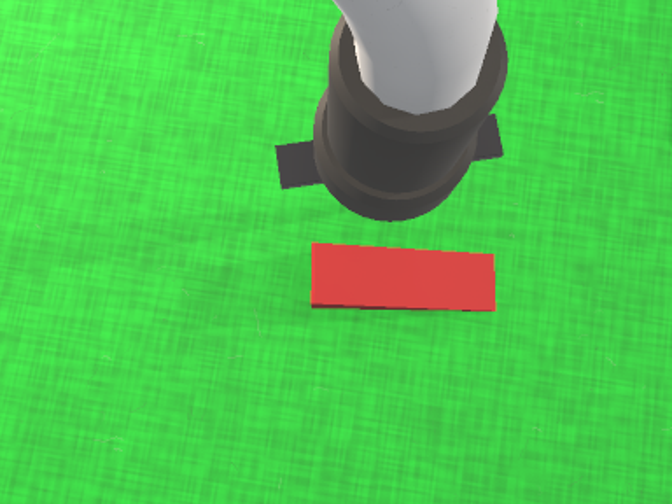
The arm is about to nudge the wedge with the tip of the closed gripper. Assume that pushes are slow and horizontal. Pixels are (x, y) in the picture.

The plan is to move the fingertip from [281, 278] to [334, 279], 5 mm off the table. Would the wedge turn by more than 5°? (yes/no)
no
